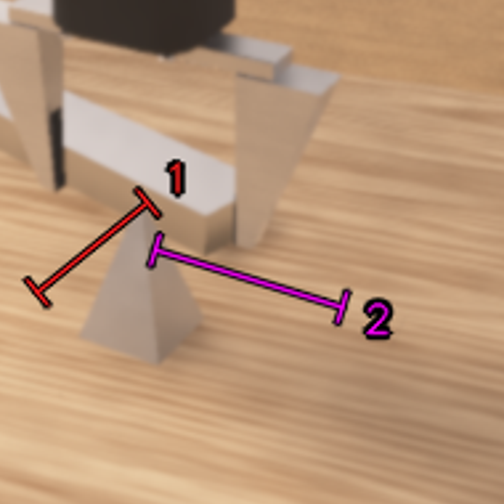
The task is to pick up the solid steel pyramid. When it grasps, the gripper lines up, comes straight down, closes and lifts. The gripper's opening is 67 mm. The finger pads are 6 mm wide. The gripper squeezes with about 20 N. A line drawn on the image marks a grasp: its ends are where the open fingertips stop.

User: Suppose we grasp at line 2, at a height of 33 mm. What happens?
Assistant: A finger hits the solid steel pyramid on the way in.
